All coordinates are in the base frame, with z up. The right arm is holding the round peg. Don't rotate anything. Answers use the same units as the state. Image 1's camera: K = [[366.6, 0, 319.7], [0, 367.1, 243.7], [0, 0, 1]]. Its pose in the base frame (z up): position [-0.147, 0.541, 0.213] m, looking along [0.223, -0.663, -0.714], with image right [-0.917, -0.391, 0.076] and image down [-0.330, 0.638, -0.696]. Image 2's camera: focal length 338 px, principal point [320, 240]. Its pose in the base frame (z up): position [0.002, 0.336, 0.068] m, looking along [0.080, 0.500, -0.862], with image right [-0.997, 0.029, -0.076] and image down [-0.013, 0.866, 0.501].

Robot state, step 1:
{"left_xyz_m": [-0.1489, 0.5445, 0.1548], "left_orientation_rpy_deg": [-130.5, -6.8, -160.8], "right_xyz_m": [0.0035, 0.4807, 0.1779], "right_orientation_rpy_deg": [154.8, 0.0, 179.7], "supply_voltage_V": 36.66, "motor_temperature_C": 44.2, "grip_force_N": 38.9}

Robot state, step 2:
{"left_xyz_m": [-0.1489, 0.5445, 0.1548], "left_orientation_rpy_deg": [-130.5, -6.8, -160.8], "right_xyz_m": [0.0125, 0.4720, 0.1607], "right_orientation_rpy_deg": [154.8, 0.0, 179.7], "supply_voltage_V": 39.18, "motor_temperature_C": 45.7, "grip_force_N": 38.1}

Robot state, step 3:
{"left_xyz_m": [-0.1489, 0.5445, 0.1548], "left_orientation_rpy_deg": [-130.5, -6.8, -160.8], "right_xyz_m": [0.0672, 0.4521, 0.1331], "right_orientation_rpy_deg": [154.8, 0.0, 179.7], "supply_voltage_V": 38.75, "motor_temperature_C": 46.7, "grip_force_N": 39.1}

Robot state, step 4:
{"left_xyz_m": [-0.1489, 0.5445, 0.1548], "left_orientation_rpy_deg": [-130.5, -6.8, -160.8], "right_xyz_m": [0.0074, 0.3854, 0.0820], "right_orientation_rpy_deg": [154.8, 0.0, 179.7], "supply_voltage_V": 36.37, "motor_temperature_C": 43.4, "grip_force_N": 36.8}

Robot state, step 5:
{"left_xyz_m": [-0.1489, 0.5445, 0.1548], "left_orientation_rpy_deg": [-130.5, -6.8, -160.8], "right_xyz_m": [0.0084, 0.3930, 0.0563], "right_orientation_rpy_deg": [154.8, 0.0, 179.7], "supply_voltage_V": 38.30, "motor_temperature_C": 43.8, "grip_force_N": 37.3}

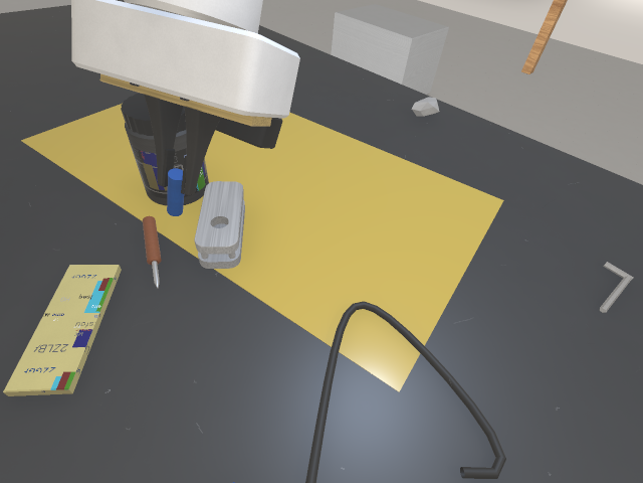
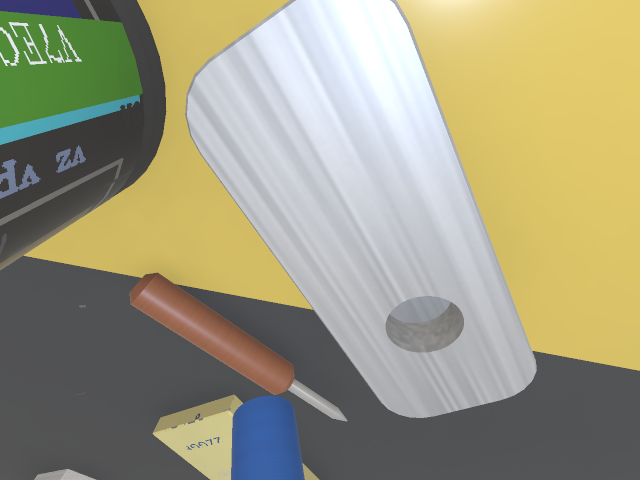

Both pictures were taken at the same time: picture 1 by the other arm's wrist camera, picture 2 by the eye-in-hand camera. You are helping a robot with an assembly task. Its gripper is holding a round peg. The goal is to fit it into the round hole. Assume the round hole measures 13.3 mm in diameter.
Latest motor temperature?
43.8 C

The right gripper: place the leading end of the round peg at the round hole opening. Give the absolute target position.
[-0.0192, 0.3800, 0.0465]

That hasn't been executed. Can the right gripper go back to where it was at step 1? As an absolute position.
[0.0035, 0.4807, 0.1779]

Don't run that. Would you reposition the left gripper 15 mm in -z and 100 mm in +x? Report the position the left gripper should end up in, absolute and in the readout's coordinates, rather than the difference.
[-0.0489, 0.5445, 0.1398]
